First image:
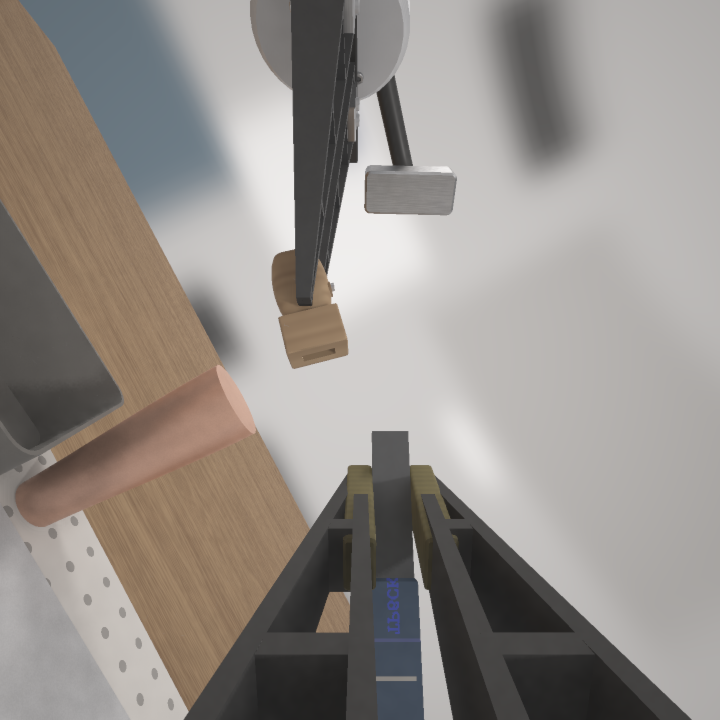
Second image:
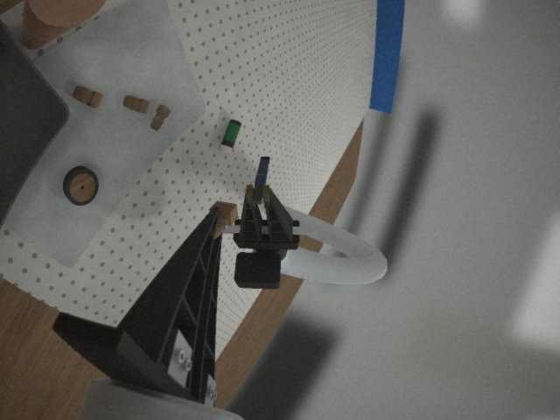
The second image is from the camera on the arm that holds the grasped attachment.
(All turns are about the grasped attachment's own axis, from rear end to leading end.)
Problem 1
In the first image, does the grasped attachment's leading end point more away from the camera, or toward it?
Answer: Toward
